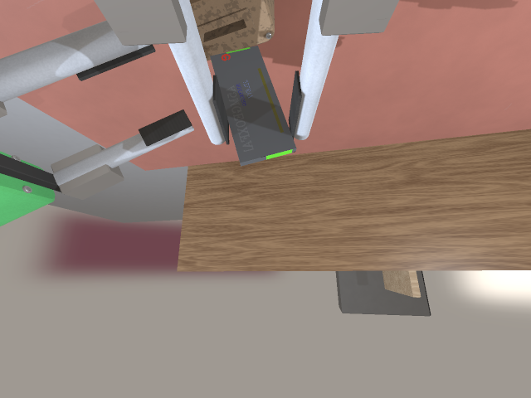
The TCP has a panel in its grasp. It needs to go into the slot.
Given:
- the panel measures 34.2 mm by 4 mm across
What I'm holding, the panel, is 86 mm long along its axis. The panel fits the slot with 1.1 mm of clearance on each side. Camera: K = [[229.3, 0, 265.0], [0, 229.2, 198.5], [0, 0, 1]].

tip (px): (234, 53)
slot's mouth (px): (222, 31)
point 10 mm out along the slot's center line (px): (221, 41)
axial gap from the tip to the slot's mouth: 22.2 mm
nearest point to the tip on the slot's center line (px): (220, 54)
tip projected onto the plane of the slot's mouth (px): (235, 29)
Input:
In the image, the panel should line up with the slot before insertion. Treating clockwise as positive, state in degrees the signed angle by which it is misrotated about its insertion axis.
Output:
+18°
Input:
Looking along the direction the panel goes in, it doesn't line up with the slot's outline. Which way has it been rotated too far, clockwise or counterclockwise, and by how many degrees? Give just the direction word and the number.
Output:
clockwise 18
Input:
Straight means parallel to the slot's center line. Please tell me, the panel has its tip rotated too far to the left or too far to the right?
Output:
Too far to the left.
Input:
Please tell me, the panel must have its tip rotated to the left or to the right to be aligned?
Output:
To the right.
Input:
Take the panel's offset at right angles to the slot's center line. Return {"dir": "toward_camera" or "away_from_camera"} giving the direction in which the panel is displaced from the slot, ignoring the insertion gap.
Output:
{"dir": "toward_camera"}
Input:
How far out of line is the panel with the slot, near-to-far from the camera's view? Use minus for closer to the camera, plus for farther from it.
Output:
-3.0 mm
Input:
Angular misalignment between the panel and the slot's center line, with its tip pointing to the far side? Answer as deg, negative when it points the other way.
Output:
4
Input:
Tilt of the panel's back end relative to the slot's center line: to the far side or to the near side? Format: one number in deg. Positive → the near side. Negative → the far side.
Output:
4
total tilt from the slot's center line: 16 degrees
